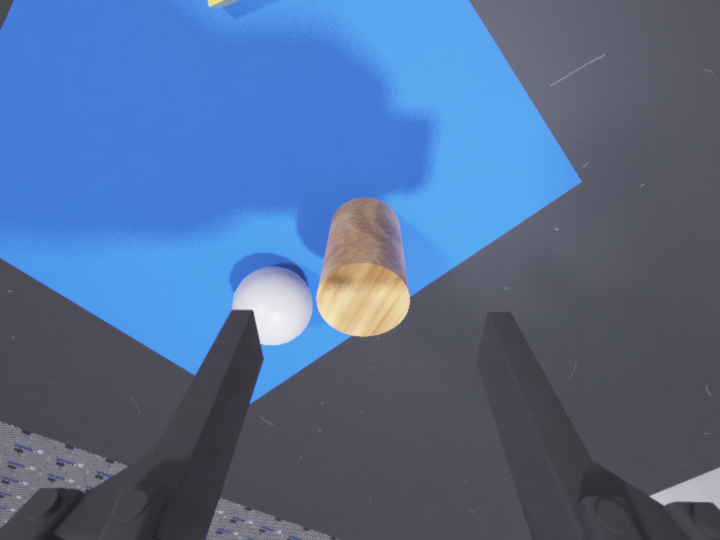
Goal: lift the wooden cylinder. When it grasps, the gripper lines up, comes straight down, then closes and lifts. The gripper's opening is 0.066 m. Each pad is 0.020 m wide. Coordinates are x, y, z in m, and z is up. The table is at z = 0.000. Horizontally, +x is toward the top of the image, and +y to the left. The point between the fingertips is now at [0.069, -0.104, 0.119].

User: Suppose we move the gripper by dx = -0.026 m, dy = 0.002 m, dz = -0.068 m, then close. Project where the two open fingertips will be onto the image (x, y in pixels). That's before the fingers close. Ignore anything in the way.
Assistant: [296, 278] and [432, 279]

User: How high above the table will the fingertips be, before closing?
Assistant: 0.051 m

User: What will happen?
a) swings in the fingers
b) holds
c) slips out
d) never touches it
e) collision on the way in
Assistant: b

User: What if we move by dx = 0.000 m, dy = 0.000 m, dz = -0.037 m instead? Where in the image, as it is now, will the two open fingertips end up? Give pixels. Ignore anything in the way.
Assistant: [283, 268] and [457, 269]

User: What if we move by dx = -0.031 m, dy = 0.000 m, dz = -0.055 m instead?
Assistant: [299, 303] and [441, 304]
